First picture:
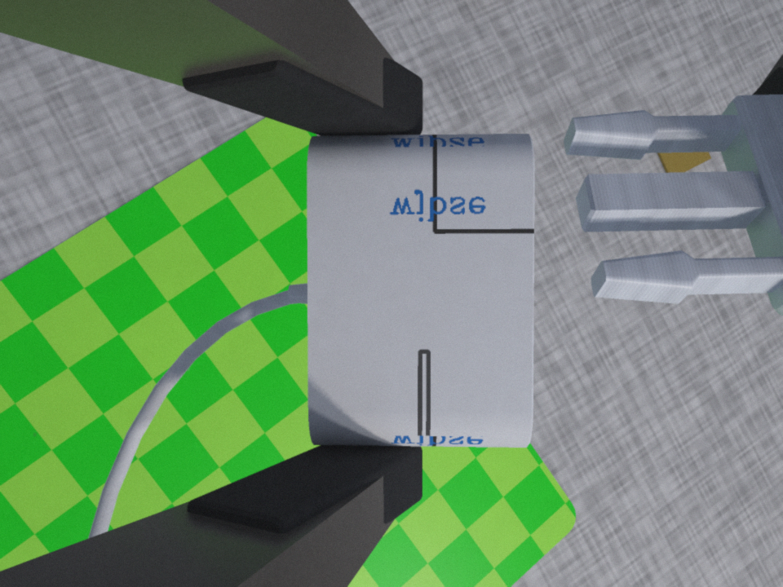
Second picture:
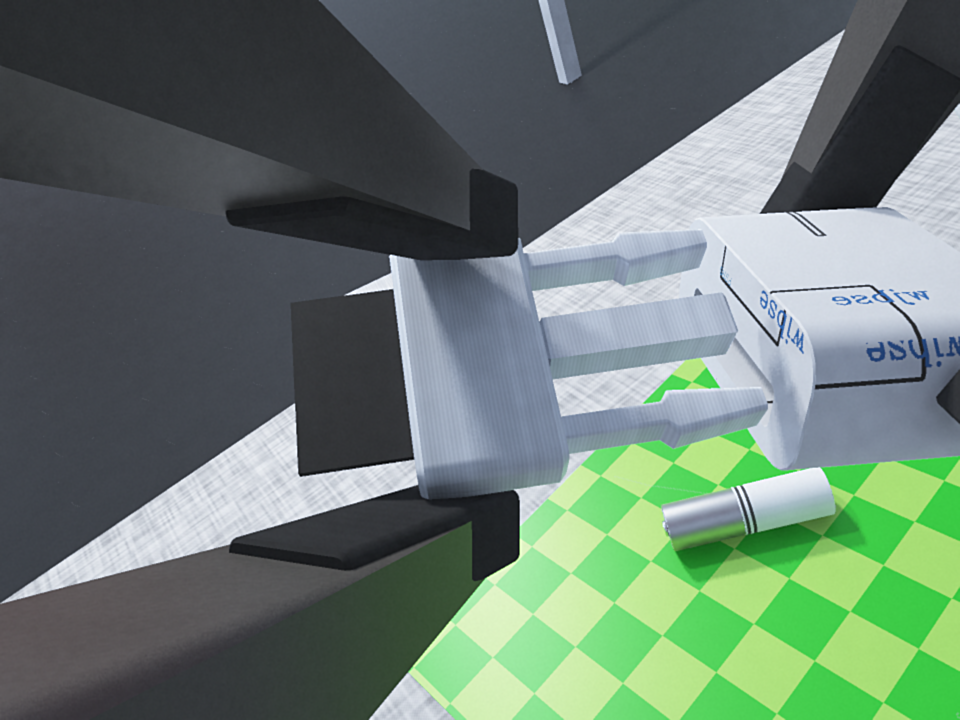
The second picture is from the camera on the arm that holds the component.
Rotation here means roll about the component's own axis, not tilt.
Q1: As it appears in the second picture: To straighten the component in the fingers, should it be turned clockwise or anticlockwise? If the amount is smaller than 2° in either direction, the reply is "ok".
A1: Clockwise
